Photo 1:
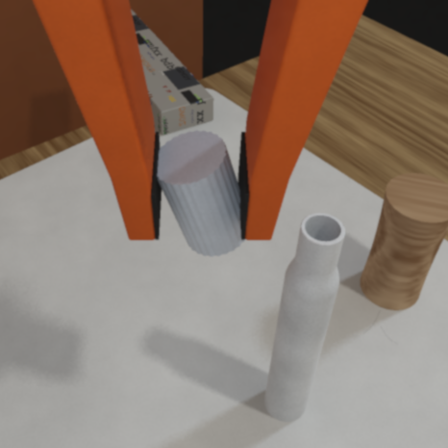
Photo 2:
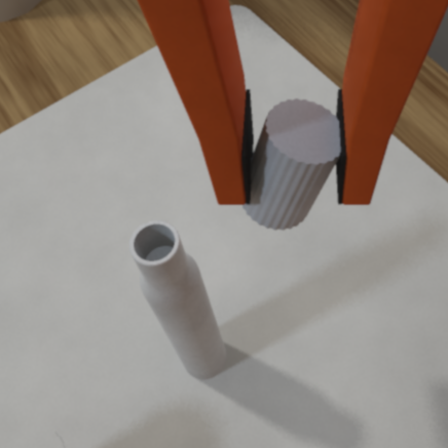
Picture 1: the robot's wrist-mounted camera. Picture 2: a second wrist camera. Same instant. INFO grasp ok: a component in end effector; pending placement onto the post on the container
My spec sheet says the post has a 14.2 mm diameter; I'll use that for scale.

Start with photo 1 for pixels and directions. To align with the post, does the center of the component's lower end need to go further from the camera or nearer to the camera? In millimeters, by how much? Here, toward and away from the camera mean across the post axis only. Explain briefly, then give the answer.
Photo 1: bottom at (217, 229), post at (322, 228)
Photo 2: bottom at (275, 198), post at (154, 242)
Let g be the gap along the axis, d the offset away from photo 1's camera, and s the offset to the right in photo 1
s ≈ -32.0 mm
In photo 1 it looks -7.0 mm out along the axis: 0.71 g + 0.7 d + 0.08 s = -7.0
In photo 2 it looks -2.6 mm out along the axis: 0.48 g - 0.69 d + 0.54 s = -2.6
Solving: g = 8.7 mm, d = -15.2 mm
So: 15.2 mm further

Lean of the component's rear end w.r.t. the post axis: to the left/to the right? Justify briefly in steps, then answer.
Bottom at (217, 229)
30 mm back along its center line: (189, 158)
If it were straight, that would be at (220, 150)
The difference has a component of 28.6 px to the left
At about 3.77 px/mm, that's 28.6 / 3.77 = 7.6 mm
Its rear end leans asin(7.6 / 30) = 15° that way, so its bottom points to the right
So: left

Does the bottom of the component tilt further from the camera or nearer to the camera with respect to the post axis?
further

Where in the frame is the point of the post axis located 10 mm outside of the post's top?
(327, 205)

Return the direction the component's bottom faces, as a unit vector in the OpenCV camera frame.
[0.27, 0.65, 0.71]

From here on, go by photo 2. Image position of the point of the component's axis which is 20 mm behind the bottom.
(294, 156)

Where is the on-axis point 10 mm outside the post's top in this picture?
(147, 226)

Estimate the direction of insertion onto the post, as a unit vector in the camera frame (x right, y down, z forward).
[0.00, 0.54, 0.84]

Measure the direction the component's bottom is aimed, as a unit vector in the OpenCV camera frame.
[-0.27, 0.57, 0.77]

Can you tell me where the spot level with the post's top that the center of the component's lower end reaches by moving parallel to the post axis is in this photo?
(276, 213)

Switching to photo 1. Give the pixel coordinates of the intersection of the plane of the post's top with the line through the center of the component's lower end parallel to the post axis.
(217, 249)
